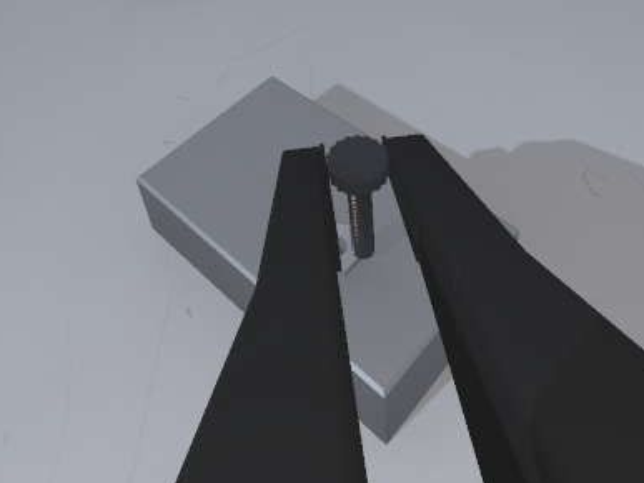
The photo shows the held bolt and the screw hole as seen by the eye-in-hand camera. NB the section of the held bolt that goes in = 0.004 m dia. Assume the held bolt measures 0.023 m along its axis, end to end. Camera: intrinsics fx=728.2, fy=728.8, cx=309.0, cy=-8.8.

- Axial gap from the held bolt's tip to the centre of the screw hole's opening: 0.0013 m
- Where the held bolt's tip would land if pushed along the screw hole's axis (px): (363, 254)
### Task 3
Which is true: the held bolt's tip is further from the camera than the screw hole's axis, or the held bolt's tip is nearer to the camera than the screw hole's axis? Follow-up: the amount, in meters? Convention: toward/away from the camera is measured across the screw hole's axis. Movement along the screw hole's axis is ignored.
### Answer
Nearer, 0.0020 m
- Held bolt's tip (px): (363, 249)
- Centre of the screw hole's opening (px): (334, 246)
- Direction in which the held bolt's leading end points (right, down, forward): [0.08, 0.80, 0.59]
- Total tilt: 0.0°
